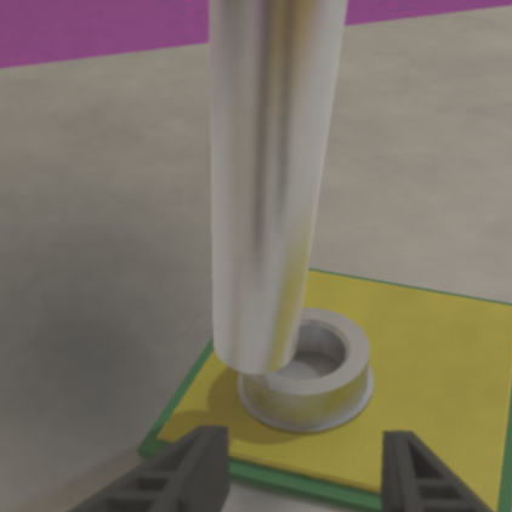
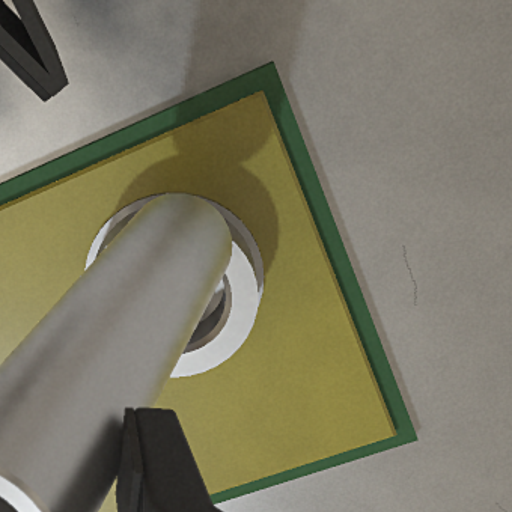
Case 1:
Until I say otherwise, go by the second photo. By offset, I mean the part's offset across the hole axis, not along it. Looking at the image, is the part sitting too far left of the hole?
No
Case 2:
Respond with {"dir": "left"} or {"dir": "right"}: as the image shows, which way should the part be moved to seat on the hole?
{"dir": "left"}
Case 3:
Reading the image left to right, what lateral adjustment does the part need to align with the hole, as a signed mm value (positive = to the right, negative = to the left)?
-0.7 mm
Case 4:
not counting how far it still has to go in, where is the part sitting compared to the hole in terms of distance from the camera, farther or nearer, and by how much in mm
nearer, 18.5 mm
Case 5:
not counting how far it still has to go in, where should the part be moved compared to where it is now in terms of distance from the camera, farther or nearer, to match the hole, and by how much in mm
farther, 18.5 mm
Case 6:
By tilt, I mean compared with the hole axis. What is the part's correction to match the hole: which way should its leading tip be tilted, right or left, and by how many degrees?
Left, 11 degrees
